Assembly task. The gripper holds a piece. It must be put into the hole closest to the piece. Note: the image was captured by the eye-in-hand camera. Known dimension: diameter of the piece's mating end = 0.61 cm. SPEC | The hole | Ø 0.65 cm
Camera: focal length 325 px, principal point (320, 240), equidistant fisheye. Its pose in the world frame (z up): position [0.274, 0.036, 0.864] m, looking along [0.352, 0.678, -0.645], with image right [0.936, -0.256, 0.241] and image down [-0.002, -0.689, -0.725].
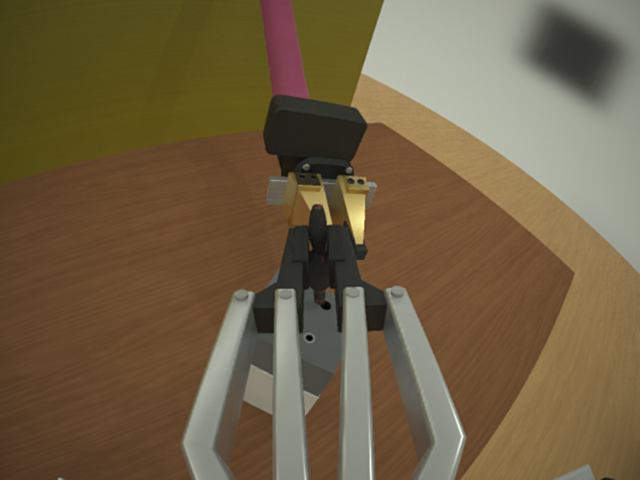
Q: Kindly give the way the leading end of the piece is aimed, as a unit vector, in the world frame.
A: [0.20, -0.24, -0.95]

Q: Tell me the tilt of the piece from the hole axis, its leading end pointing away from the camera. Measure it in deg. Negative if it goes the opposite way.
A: -5

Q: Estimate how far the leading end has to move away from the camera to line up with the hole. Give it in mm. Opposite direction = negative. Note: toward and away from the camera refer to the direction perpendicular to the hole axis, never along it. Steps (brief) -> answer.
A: Leading end at (319, 302), hole at (325, 305)
Gap along the axis ≈ 2.8 mm
Pushed straight in, it lands at (318, 305)
Its miss has a component of 2.7 px nearer to the camera
Scale that way ≈ 1.43 px/mm
Offset = 2.7 / 1.43 = 1.9 mm
Answer: 1.9

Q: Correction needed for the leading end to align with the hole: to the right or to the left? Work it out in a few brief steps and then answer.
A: Leading end at (319, 302), hole at (325, 305)
Gap along the axis ≈ 2.8 mm
Pushed straight in, it lands at (318, 305)
Its miss has a component of 6.7 px to the left
Scale that way ≈ 1.85 px/mm
Offset = 6.7 / 1.85 = 3.6 mm
Answer: Right

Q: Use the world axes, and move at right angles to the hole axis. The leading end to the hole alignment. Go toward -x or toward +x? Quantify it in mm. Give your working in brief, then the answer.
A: Move to the right ≈ 3.6 mm, along [0.83, -0.56, 0.00]
Move further from the camera ≈ 1.9 mm, along [0.56, 0.83, 0.00]
x: 3.6 × 0.83 + 1.9 × 0.56 = 4.1 mm
Answer: +x, 4.1 mm

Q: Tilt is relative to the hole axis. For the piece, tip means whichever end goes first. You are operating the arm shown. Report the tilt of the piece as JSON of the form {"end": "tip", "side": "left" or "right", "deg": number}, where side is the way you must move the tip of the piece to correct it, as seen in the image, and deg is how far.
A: {"end": "tip", "side": "left", "deg": 17}

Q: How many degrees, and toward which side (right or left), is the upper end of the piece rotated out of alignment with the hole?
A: 17° to the left

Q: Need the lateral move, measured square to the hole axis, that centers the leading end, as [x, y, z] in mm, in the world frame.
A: [4.1, -0.4, 0.0]

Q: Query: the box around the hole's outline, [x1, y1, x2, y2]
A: [319, 300, 331, 310]

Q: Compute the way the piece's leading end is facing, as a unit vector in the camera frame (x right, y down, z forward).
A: [0.02, 0.85, 0.52]
